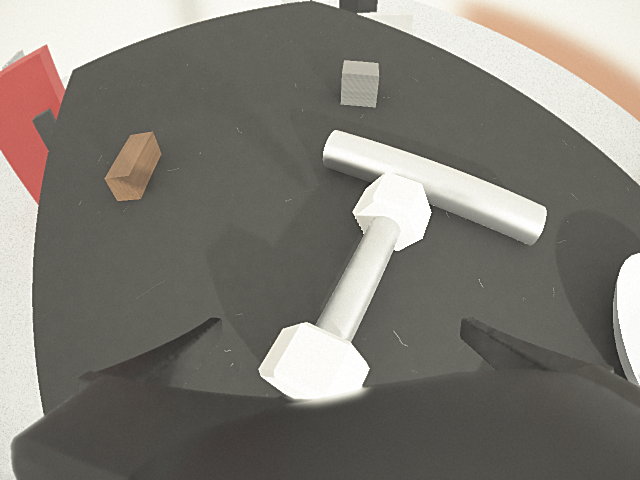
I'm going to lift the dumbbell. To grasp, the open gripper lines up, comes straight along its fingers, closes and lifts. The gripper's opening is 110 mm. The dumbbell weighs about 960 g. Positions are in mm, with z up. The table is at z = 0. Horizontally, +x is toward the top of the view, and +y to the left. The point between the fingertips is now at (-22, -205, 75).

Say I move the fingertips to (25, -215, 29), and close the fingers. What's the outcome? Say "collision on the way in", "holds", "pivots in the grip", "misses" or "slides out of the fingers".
slides out of the fingers

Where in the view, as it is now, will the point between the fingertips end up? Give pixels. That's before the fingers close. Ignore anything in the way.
(352, 288)

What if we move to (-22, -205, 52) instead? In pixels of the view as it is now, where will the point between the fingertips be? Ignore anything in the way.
(341, 348)

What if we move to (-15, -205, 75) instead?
(343, 317)
